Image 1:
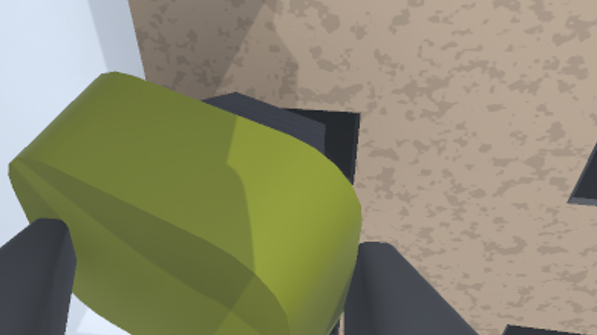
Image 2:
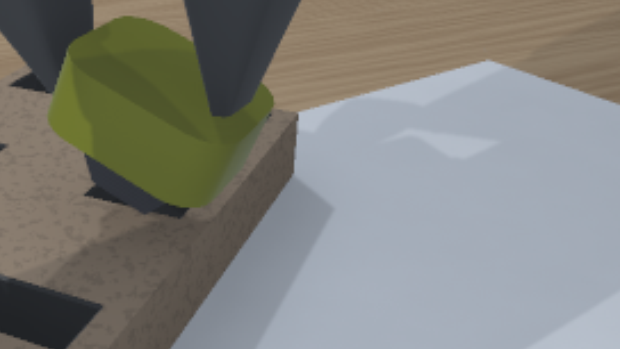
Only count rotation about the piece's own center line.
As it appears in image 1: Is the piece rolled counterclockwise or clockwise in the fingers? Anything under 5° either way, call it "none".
counterclockwise
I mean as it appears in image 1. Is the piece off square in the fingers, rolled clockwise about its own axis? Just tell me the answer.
no
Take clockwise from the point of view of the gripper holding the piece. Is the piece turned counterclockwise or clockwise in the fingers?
counterclockwise
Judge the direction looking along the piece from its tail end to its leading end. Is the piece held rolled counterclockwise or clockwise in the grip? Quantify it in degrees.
counterclockwise, 8°
